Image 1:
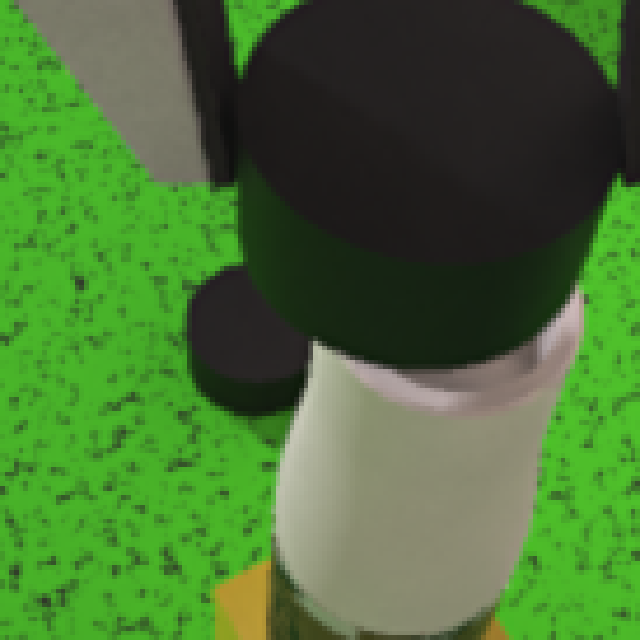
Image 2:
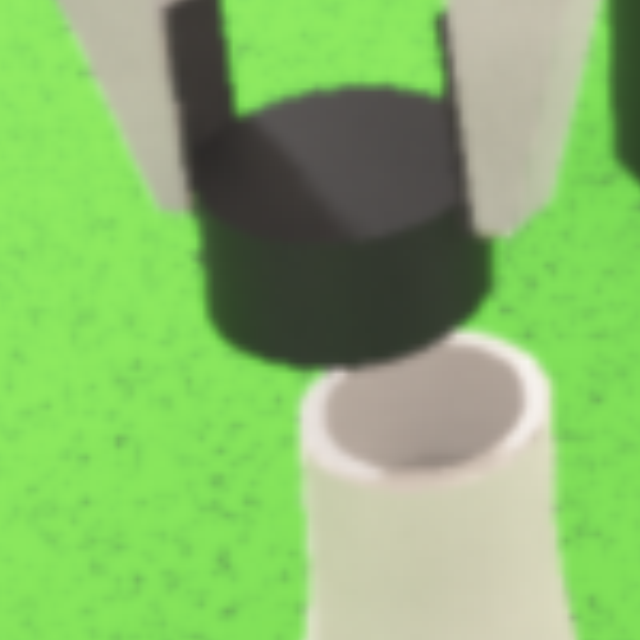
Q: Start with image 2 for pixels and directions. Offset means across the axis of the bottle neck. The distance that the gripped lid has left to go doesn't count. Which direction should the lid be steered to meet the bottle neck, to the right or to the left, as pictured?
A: It should be steered to the right.
